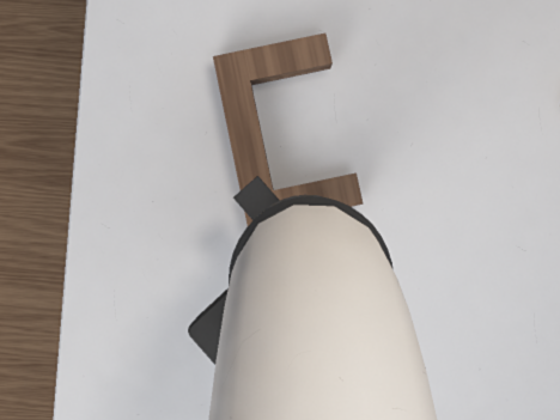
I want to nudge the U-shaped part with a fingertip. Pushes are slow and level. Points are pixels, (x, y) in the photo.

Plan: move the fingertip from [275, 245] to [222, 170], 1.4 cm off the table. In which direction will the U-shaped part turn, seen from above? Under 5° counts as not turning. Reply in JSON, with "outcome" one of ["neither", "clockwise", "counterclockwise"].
{"outcome": "clockwise"}
